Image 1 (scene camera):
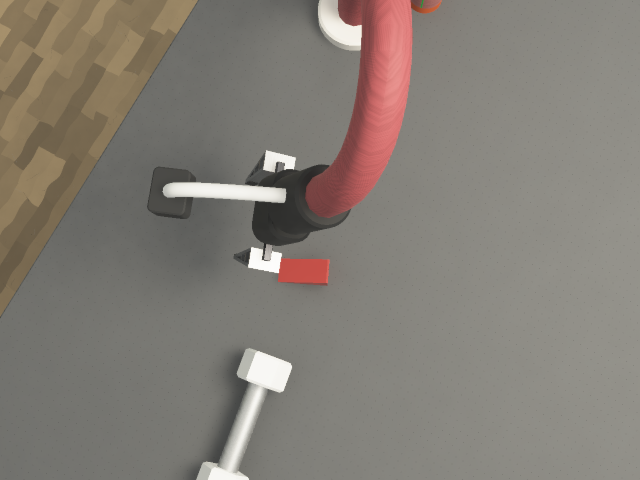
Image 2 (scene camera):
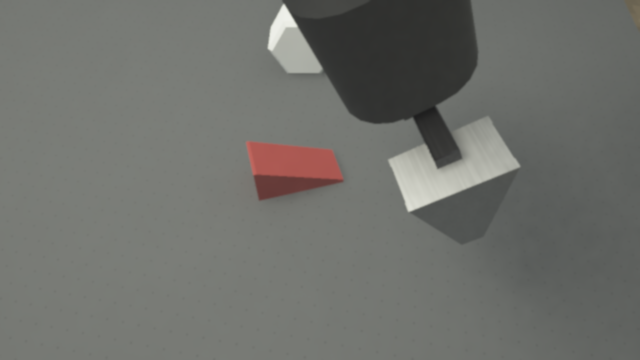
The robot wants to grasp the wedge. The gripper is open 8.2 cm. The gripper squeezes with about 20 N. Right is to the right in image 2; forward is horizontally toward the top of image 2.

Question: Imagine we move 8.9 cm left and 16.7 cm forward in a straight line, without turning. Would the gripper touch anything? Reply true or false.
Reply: true
